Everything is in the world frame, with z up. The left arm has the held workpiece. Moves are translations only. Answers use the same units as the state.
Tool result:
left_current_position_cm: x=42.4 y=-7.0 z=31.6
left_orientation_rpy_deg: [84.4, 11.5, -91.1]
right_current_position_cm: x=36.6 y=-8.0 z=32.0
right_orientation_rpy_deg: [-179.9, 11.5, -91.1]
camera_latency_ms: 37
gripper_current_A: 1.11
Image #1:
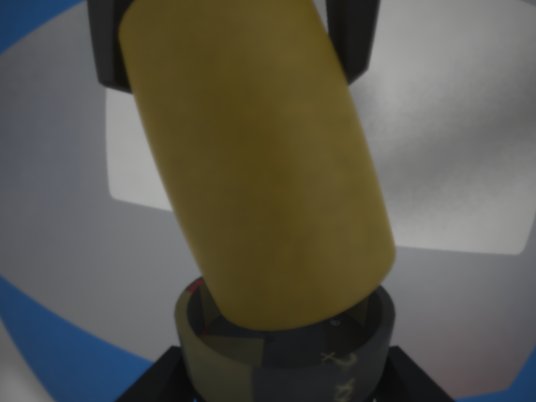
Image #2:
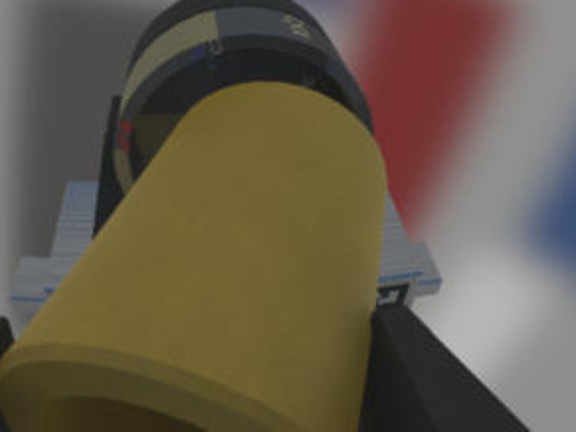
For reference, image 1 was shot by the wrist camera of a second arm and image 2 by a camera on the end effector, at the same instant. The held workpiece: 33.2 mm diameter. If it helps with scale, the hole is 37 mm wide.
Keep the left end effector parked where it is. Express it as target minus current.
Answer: x=0.0 y=0.0 z=0.0
